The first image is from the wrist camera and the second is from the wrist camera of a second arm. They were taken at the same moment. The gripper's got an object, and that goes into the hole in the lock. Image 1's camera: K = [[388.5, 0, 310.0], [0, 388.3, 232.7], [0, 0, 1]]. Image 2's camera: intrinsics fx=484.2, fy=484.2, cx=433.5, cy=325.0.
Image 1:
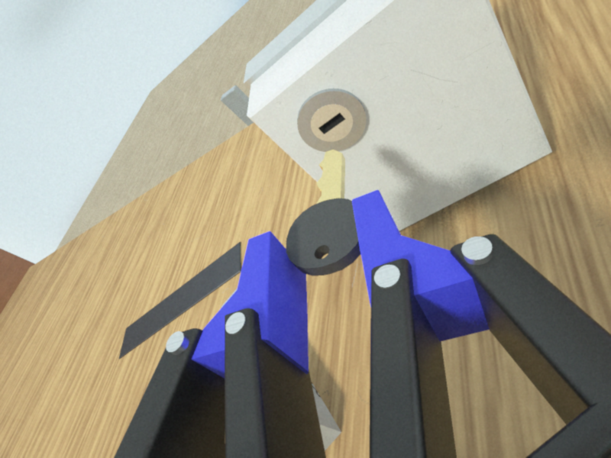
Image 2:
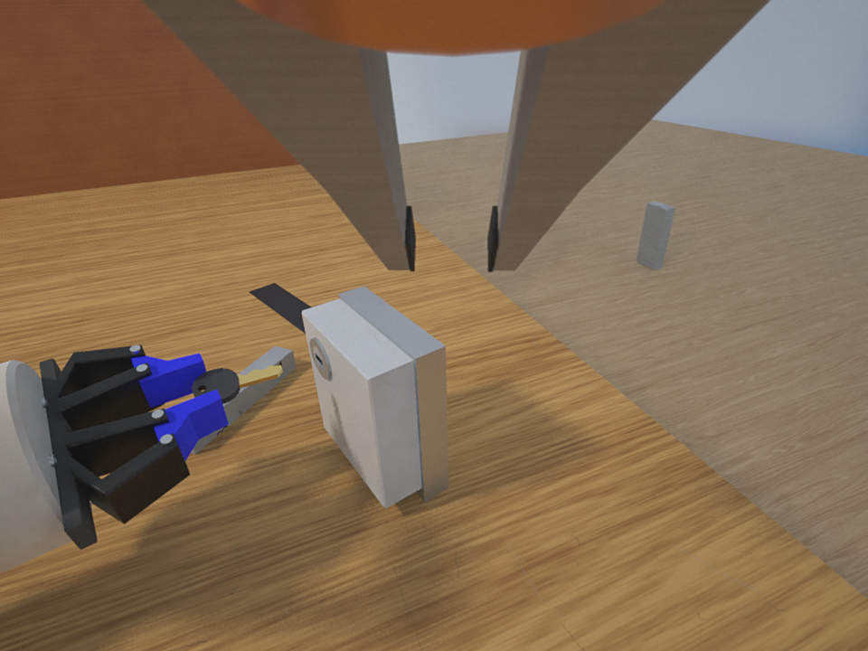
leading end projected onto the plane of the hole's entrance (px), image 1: [326, 118]
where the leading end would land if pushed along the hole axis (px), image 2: [318, 354]
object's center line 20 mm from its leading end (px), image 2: [241, 379]
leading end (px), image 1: [330, 153]
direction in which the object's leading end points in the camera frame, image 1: [0.07, -0.78, 0.62]
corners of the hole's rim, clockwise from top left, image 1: [318, 128], [339, 112], [345, 119], [324, 134]
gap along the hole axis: 20.1 mm
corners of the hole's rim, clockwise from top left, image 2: [315, 352], [322, 360], [323, 365], [316, 357]

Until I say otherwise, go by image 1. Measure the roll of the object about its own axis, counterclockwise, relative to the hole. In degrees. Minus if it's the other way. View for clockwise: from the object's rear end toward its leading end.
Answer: -12

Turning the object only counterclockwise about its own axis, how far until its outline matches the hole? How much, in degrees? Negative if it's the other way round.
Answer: 12
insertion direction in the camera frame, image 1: [-0.04, -0.74, 0.68]
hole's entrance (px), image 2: [319, 359]
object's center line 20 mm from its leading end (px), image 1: [328, 201]

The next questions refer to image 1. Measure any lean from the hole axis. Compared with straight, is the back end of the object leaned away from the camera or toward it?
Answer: Away from the camera

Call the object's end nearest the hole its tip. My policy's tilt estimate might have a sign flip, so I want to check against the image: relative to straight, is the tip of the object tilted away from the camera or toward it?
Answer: The tip is tilted toward the camera.

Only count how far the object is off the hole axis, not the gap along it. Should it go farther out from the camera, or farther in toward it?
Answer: Farther out from the camera, 2.3 mm.

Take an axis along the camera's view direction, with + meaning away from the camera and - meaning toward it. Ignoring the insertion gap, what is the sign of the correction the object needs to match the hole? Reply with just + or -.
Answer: +
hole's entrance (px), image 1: [331, 123]
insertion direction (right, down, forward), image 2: [0.82, -0.32, 0.48]
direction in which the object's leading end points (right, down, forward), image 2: [0.88, -0.25, 0.39]
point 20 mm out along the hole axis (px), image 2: [283, 372]

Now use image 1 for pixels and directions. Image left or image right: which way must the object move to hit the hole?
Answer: Image right

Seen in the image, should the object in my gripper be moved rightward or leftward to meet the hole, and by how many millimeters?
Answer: Rightward, 1.6 mm
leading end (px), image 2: [281, 368]

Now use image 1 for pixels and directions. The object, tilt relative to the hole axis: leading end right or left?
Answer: right

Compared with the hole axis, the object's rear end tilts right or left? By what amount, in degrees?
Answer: 7° left
